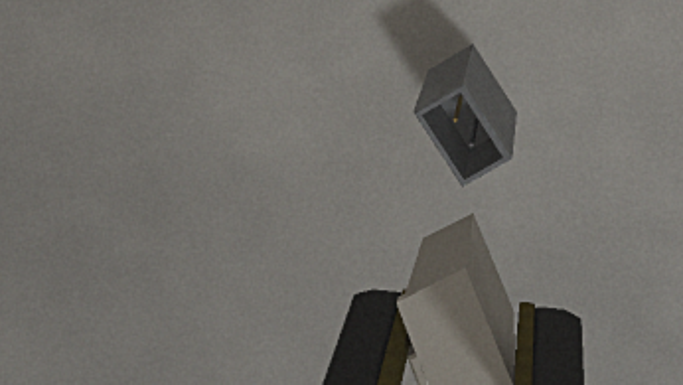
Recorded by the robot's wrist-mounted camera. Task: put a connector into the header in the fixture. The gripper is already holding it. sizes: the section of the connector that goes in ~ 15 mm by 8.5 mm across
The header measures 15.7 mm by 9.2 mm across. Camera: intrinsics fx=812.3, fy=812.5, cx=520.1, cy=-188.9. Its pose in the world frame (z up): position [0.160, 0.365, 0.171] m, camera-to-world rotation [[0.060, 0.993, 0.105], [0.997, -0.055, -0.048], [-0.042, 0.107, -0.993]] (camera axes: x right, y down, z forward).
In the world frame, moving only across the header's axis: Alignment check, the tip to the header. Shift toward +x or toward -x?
-x

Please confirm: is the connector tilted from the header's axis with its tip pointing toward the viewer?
No

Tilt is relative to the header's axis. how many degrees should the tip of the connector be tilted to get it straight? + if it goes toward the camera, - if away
+19°
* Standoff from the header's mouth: 36 mm

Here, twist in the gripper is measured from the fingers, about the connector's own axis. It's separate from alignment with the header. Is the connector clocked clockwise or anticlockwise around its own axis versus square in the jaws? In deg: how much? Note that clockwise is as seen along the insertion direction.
30 degrees anticlockwise

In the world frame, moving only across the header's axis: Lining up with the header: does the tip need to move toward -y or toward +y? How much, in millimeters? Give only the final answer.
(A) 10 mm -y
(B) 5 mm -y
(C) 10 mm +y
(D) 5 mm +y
B

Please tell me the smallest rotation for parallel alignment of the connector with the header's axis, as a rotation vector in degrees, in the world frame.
[5, 19, 0]

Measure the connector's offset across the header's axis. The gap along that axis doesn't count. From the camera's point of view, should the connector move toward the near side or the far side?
Toward the near side.

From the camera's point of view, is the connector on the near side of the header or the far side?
The far side.

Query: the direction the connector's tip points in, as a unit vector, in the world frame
[0.32, -0.08, -0.94]
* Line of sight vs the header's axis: 29 degrees

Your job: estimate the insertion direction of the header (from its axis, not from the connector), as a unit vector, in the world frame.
[0.00, 0.00, -1.00]

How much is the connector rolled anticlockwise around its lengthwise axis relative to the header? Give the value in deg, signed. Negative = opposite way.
-7

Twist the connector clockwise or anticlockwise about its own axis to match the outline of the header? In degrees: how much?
7 degrees anticlockwise
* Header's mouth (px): [462, 136]
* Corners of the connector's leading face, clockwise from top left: [422, 237], [473, 212], [513, 309], [462, 336]
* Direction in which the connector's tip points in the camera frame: [-0.03, 0.22, 0.97]
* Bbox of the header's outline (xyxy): [421, 92, 503, 180]
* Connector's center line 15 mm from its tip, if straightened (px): [456, 348]
